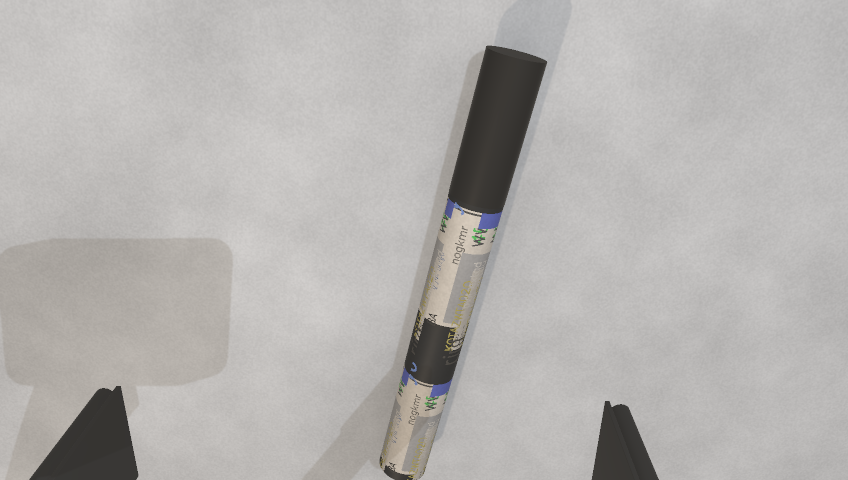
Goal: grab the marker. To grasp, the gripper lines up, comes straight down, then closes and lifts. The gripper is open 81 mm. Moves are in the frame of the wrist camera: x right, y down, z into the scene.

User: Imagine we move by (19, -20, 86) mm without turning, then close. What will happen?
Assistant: It's held firmly, and lifts cleanly.
